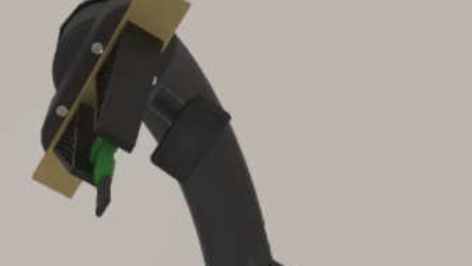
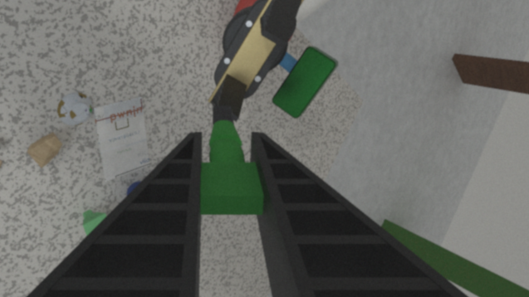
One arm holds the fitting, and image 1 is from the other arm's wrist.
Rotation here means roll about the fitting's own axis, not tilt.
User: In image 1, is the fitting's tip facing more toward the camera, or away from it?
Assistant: Toward
